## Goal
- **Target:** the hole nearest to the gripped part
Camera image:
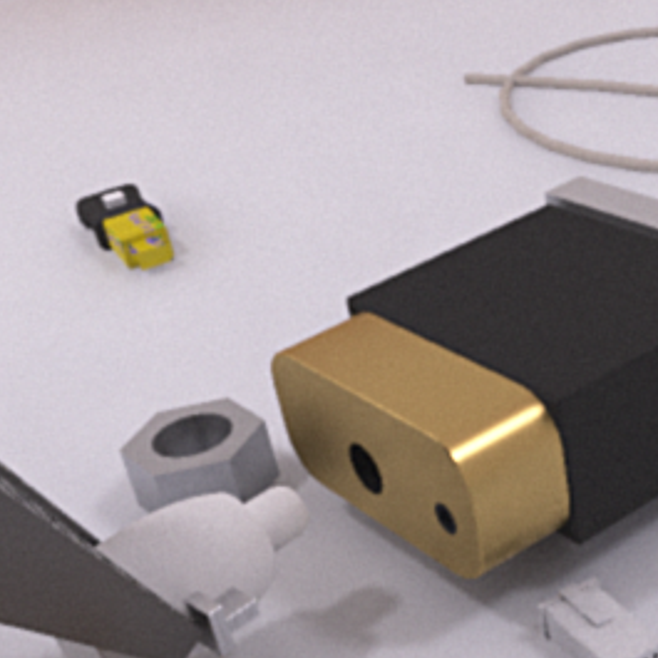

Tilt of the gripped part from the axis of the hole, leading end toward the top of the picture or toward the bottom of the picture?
up

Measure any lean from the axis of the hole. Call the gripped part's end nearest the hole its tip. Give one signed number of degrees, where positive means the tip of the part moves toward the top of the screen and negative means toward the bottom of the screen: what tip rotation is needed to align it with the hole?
-4

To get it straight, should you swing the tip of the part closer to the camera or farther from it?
closer

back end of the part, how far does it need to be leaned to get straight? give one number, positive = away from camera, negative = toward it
+6°
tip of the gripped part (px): [294, 506]
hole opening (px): [365, 468]
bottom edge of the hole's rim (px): [379, 494]
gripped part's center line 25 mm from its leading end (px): [200, 565]
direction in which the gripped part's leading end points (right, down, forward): [0.70, -0.49, 0.52]
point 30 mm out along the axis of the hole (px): [249, 531]

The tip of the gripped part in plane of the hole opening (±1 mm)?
no
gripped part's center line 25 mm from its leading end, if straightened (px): [192, 560]
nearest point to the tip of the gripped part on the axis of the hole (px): [294, 506]
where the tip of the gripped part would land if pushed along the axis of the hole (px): [365, 468]
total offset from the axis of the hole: 0.2 mm
